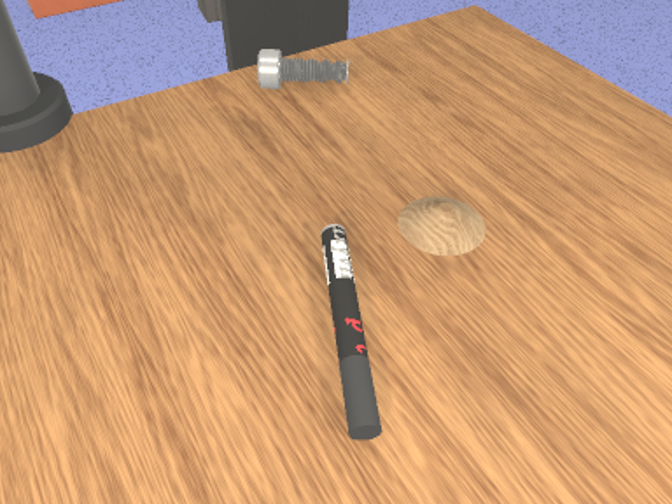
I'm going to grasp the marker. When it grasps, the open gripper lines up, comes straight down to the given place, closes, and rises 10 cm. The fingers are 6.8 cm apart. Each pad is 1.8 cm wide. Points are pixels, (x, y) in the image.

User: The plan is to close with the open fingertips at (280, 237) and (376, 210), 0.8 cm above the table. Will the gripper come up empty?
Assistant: Yes.
